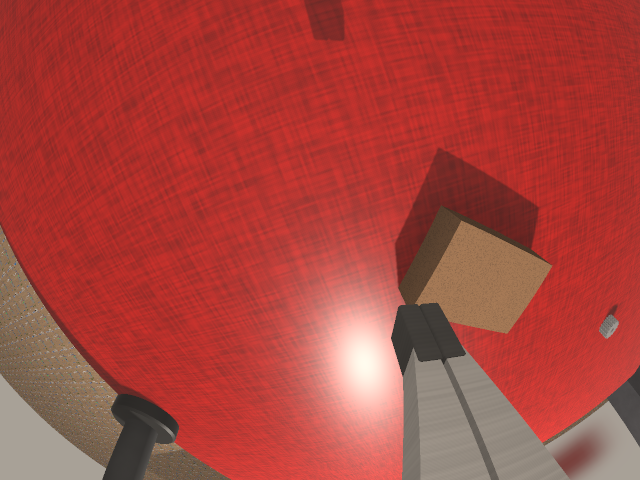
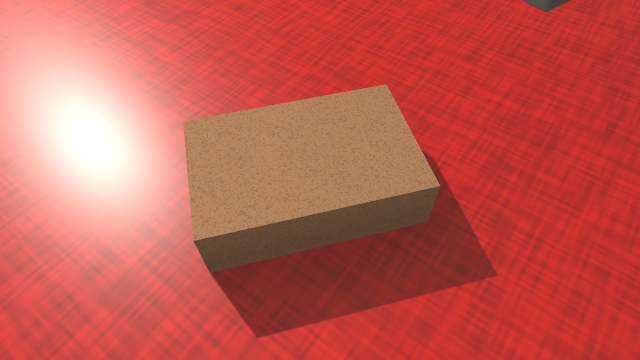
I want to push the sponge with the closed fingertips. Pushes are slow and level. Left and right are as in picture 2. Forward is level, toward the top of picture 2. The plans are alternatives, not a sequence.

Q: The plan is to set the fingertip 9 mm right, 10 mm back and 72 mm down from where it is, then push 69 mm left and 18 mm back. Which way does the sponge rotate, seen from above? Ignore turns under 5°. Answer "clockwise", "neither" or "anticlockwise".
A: clockwise

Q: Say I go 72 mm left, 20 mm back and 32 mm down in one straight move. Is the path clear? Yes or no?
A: Yes

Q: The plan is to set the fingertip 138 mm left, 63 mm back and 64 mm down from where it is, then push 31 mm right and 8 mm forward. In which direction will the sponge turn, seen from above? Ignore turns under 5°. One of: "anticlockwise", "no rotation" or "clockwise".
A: anticlockwise

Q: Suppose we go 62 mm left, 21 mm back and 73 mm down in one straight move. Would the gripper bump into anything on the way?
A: Yes.

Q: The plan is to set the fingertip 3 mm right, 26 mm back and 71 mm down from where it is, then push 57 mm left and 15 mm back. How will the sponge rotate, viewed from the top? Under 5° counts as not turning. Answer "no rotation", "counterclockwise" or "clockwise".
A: clockwise

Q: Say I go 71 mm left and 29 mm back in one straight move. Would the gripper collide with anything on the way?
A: No.

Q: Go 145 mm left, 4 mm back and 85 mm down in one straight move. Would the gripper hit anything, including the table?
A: Yes

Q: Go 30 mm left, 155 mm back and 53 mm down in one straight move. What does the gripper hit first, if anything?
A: Nothing
